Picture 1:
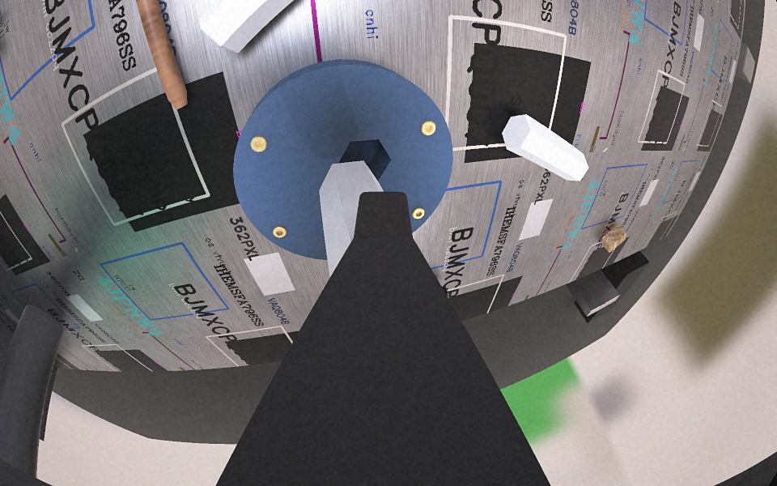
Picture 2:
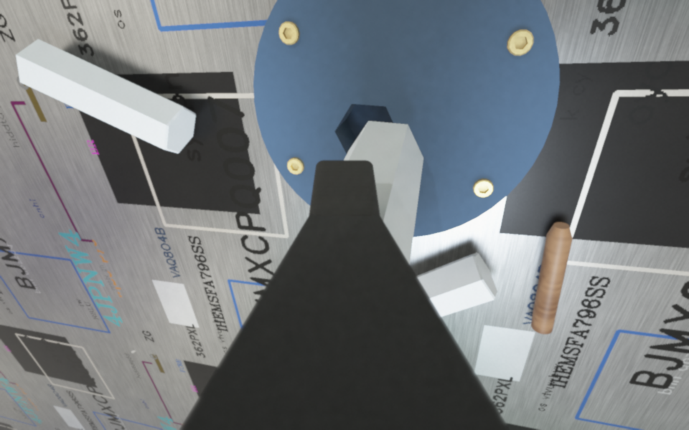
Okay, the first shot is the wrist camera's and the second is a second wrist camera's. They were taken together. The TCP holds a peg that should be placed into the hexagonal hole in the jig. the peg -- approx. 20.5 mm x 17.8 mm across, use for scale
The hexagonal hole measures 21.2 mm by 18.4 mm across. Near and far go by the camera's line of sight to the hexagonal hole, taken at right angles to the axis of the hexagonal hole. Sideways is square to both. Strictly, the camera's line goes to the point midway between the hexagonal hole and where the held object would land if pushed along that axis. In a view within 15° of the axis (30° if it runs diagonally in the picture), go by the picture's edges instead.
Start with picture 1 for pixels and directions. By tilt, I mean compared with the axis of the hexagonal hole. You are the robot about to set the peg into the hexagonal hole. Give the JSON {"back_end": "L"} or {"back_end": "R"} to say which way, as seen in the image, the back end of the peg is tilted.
{"back_end": "R"}
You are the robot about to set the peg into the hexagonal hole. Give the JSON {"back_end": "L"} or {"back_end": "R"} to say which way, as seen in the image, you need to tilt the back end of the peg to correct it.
{"back_end": "L"}
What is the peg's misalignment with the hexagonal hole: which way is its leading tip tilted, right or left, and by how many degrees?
Left, 2 degrees
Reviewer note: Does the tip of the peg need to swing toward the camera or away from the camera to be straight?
The tip needs to swing 6° toward the camera.
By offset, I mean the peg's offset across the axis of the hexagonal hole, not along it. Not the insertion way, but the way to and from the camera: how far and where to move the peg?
2 mm farther from the camera
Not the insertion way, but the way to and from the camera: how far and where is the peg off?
2 mm too close to the camera
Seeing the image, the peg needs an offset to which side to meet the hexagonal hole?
The right
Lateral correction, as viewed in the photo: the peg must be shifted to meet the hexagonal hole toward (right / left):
Right
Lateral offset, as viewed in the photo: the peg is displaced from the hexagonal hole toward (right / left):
Left
